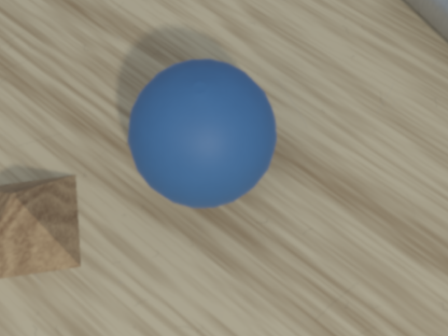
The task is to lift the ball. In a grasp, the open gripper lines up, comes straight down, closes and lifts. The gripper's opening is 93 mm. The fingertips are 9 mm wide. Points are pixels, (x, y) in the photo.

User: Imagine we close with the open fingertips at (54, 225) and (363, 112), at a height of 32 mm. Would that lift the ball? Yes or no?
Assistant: No
